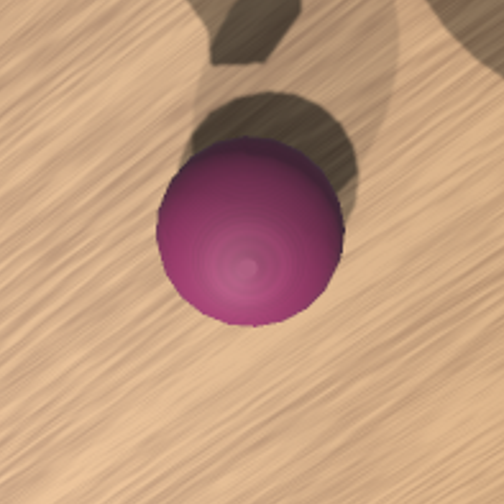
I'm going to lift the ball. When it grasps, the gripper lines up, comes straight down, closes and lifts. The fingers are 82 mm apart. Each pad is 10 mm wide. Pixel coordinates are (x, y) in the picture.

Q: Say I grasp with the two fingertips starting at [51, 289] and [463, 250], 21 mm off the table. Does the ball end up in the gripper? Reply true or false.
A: true
